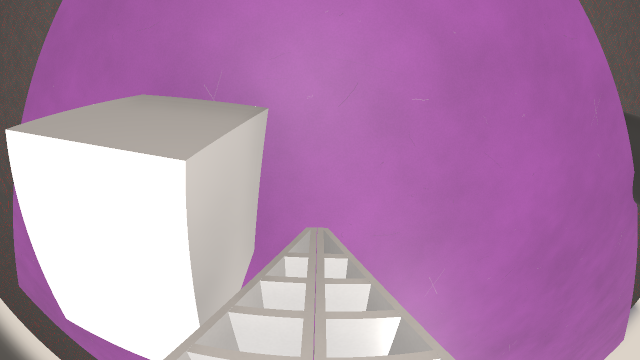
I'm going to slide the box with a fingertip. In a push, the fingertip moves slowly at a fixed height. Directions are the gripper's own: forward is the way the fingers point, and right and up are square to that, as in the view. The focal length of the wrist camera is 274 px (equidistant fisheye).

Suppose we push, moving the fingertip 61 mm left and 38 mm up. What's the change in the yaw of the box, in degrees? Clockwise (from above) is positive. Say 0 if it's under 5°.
-37

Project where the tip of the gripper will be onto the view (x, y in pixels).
[153, 140]
